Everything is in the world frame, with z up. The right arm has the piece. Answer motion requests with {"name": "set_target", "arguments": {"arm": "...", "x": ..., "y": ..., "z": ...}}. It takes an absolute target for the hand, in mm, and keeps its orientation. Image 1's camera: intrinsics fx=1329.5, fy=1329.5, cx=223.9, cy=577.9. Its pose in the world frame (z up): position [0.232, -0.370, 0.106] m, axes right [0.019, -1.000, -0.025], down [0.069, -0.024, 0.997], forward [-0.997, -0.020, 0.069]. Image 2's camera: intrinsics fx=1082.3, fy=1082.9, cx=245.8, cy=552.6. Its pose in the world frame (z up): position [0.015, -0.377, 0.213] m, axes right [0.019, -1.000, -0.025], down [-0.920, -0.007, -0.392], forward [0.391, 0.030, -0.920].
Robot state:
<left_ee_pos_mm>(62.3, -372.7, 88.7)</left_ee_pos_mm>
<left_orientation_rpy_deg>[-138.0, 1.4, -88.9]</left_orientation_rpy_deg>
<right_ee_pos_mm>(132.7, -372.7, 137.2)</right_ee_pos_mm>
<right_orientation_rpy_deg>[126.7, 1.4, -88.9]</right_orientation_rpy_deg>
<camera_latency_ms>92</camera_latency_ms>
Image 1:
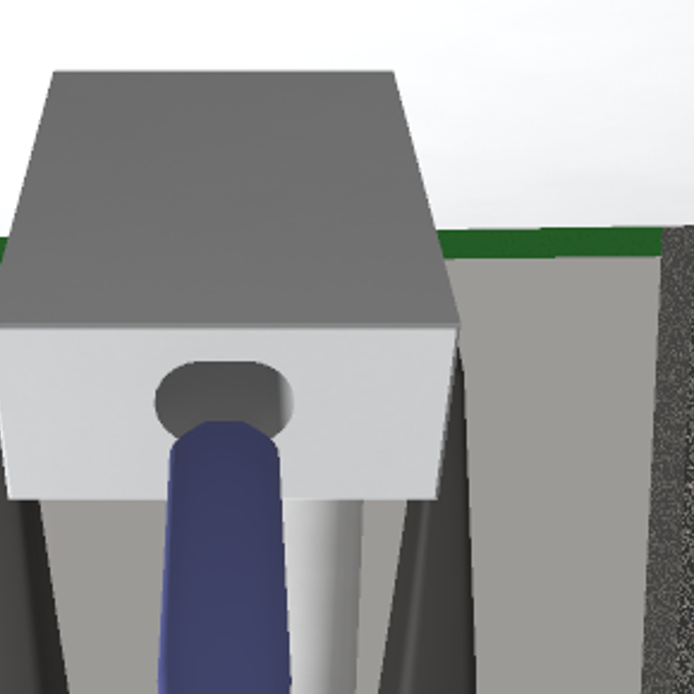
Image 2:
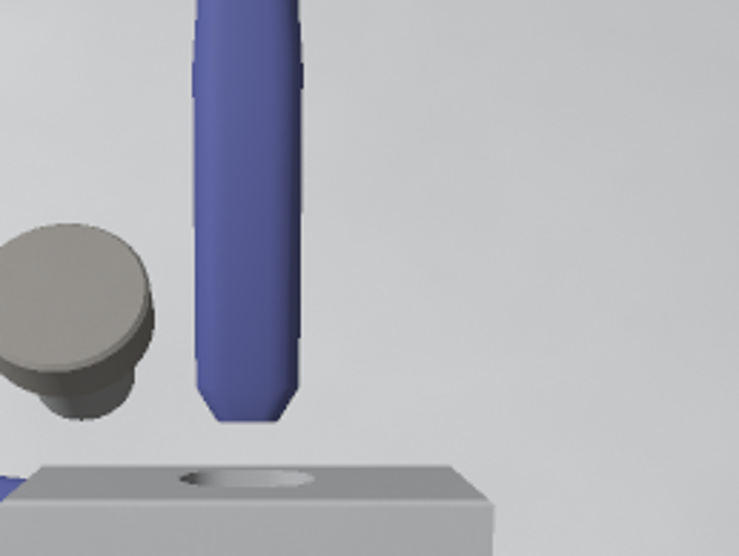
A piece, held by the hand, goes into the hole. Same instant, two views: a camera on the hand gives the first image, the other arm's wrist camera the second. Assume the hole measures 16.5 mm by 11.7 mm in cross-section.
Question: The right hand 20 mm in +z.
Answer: {"name": "set_target", "arguments": {"arm": "right", "x": 132.7, "y": -372.7, "z": 157.2}}
